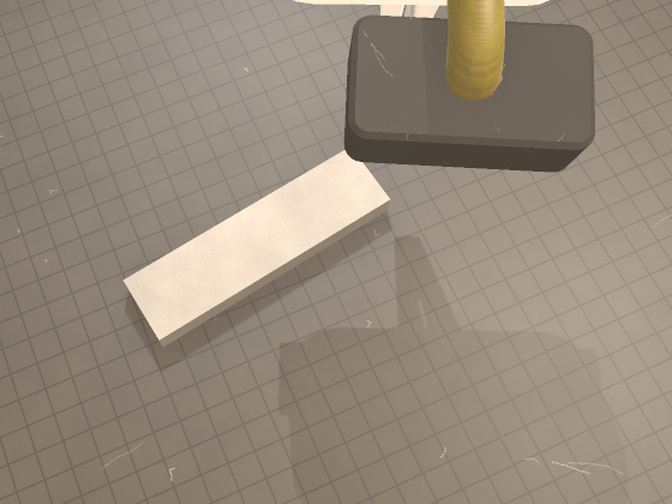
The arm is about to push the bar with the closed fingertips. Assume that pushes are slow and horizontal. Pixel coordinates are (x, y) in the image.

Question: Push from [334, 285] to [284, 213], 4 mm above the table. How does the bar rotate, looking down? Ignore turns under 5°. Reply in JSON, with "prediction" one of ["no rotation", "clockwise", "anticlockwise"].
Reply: {"prediction": "anticlockwise"}
